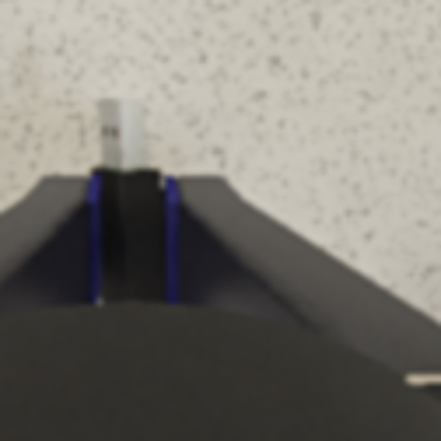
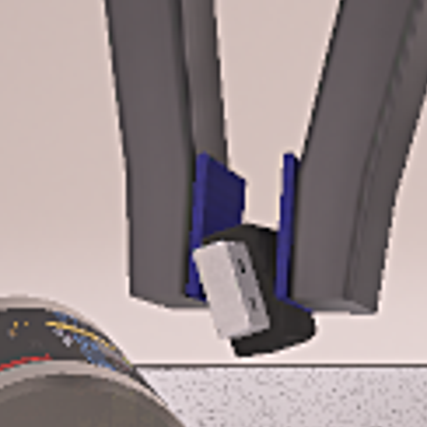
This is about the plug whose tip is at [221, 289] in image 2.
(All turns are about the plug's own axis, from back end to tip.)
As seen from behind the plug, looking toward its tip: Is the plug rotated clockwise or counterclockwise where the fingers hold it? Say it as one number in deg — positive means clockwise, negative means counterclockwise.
19

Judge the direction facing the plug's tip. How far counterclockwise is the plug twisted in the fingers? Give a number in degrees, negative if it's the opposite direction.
19

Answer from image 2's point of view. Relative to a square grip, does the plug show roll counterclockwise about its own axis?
yes
